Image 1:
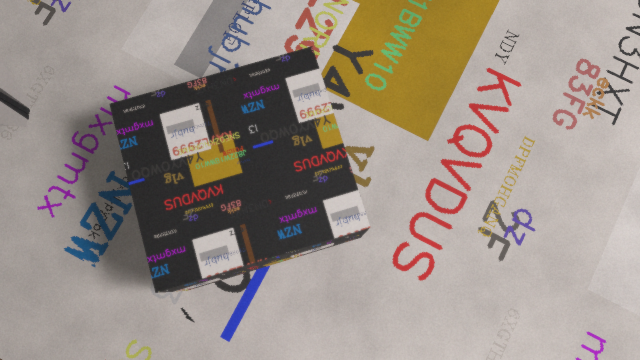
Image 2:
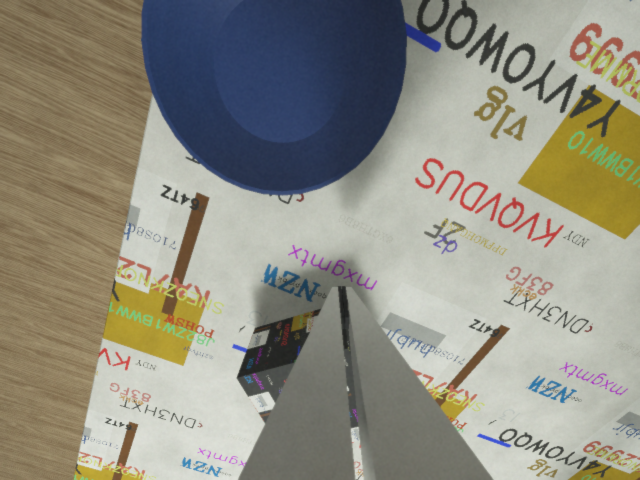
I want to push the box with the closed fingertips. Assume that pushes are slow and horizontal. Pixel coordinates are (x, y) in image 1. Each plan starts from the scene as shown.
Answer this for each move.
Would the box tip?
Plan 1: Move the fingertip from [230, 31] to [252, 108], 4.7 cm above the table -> No.
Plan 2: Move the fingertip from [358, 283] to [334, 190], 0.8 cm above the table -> No.
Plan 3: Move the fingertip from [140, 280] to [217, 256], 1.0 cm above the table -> No.
